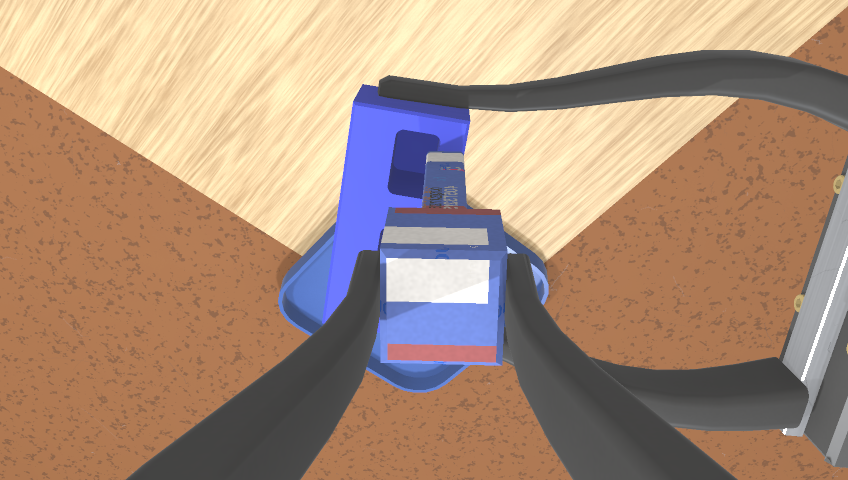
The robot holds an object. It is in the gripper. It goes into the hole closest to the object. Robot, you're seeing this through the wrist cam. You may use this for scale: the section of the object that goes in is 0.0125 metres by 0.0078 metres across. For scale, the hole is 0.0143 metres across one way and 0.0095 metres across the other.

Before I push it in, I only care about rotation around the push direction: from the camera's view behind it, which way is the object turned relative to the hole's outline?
Counterclockwise
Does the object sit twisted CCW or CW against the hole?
It sits twisted 9° CCW.
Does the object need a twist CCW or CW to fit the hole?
It needs a 9° twist CW.
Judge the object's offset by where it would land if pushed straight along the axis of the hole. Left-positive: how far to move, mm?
6.8 mm
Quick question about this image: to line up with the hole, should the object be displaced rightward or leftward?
It should be displaced leftward.
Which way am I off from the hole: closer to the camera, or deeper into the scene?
Deeper into the scene.
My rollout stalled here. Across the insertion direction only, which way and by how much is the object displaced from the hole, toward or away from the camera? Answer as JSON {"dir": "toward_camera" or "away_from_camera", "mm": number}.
{"dir": "away_from_camera", "mm": 2.4}
